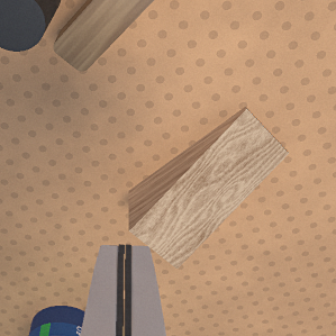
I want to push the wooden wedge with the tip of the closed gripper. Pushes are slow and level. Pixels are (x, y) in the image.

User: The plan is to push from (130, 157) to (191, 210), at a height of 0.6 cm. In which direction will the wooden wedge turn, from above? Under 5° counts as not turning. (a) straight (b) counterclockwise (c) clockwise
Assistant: b
